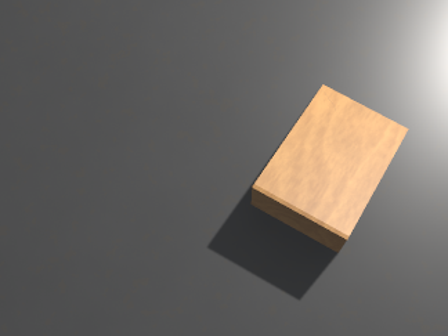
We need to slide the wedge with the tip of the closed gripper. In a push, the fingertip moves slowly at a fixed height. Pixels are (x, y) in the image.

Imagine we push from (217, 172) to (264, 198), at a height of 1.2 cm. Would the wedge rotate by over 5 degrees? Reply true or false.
true

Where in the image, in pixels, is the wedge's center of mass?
(323, 177)
